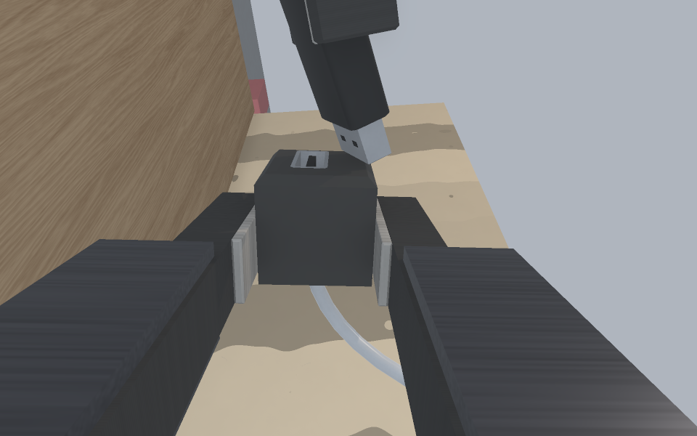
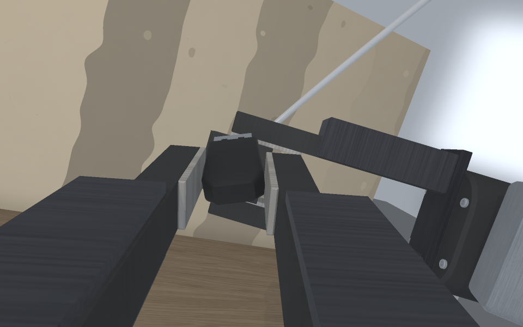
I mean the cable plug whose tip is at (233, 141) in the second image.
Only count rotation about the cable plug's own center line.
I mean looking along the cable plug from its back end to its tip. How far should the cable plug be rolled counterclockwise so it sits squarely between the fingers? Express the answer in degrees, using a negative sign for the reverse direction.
-10
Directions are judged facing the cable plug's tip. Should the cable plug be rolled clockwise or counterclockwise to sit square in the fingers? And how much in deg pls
10 deg counterclockwise
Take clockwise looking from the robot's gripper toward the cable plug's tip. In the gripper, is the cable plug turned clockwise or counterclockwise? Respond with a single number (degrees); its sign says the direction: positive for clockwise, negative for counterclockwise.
-10
